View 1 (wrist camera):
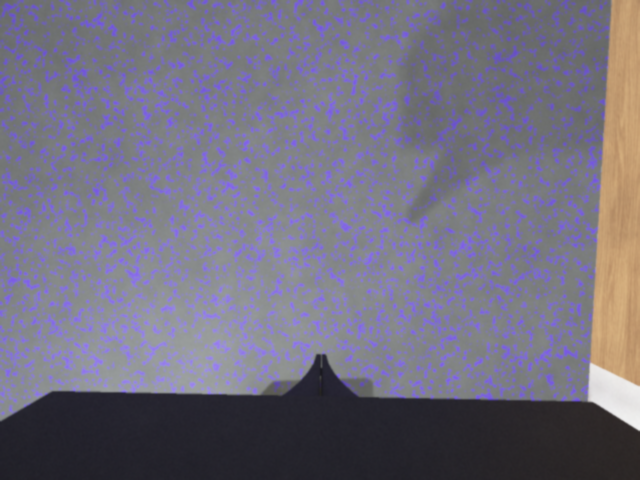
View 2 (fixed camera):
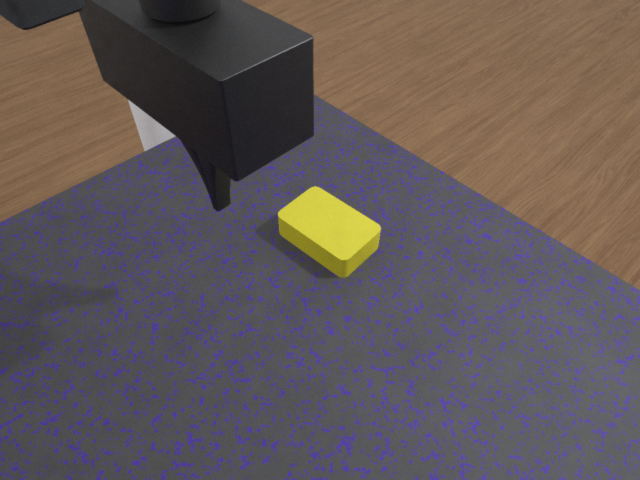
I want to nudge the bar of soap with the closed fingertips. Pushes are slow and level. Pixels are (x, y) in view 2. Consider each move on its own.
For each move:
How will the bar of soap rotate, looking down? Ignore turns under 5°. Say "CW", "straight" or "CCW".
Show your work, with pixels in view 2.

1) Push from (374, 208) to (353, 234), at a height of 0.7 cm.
Center of mass: (328, 230)
Looking along the push, its line passes 2.0 cm left of the center of mass.
Pushing on the left turns it clockwise.
Answer: CW

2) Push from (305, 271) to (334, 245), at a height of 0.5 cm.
Center of mass: (328, 230)
Looking along the push, its line passes 1.4 cm right of the center of mass.
Pushing on the right turns it counterclockwise.
Answer: CCW

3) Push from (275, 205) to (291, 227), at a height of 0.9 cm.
Center of mass: (328, 230)
Looking along the push, its line passes 2.8 cm right of the center of mass.
Pushing on the right turns it counterclockwise.
Answer: CCW

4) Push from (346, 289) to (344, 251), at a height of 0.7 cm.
Center of mass: (328, 230)
Looking along the push, its line passes 1.5 cm right of the center of mass.
Pushing on the right turns it counterclockwise.
Answer: CCW

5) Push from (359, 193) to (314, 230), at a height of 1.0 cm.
Center of mass: (328, 230)
Looking along the push, its line passes 1.2 cm right of the center of mass.
Pushing on the right turns it counterclockwise.
Answer: CCW

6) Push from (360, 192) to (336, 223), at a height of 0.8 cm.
Center of mass: (328, 230)
Looking along the push, its line passes 0.1 cm right of the center of mass.
That leaves almost no lever to turn it.
Answer: straight
